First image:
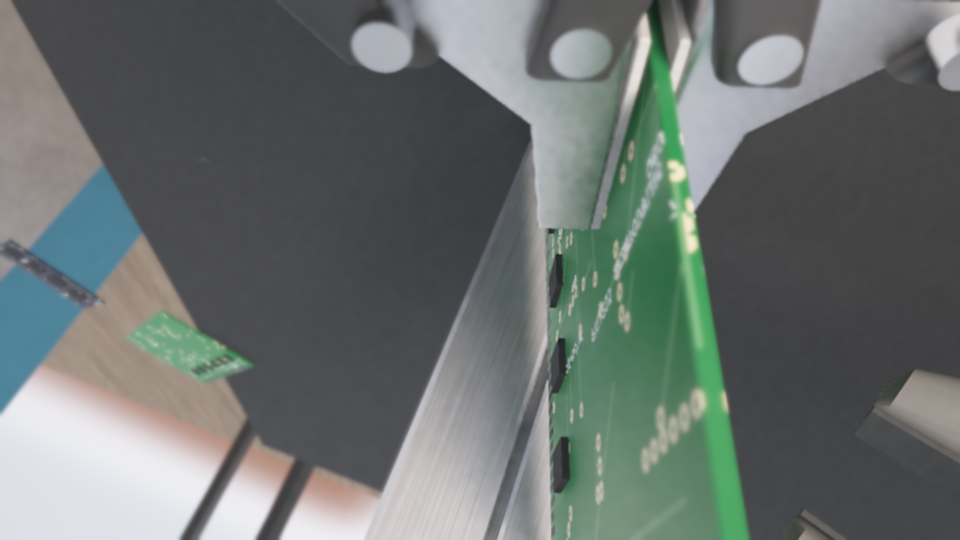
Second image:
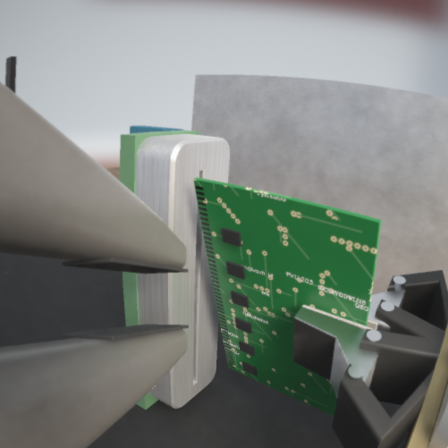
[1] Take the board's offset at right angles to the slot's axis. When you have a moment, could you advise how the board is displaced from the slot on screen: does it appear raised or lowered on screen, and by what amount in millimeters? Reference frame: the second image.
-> Raised, 2.7 mm

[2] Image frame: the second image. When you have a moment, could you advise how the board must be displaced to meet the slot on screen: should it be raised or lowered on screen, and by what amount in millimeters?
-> Lowered, 2.7 mm

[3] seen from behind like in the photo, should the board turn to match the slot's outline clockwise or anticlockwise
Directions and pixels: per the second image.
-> clockwise

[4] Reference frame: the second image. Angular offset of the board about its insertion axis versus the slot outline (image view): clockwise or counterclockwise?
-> counterclockwise

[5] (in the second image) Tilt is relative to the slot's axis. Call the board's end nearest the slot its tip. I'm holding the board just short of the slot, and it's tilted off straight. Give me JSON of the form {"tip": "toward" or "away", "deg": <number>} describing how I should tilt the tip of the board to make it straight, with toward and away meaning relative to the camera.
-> {"tip": "toward", "deg": 2}

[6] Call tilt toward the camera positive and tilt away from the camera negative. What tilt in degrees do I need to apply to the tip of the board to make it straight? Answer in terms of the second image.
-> +2°

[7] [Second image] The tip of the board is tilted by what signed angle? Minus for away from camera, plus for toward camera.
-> -2°
